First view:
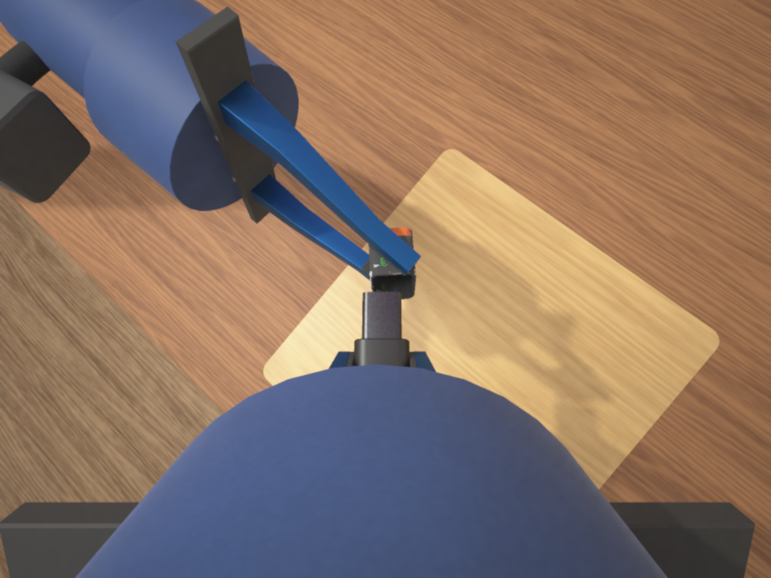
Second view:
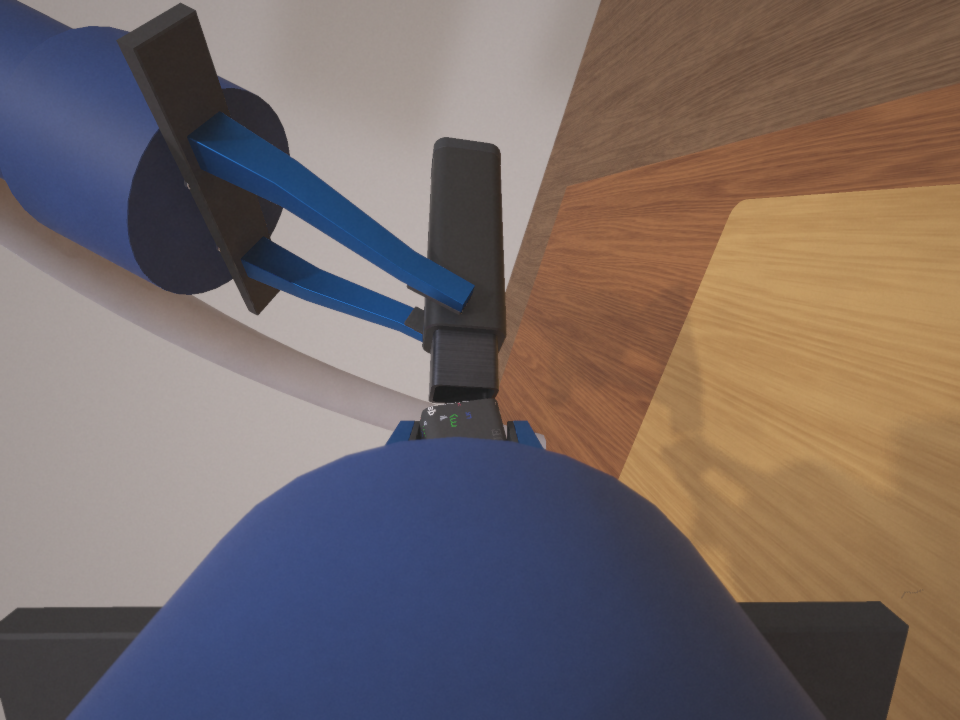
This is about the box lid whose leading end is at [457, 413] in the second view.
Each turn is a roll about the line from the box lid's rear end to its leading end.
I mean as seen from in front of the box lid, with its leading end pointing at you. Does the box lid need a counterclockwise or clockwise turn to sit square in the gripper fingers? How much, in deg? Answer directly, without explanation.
clockwise, 10 deg
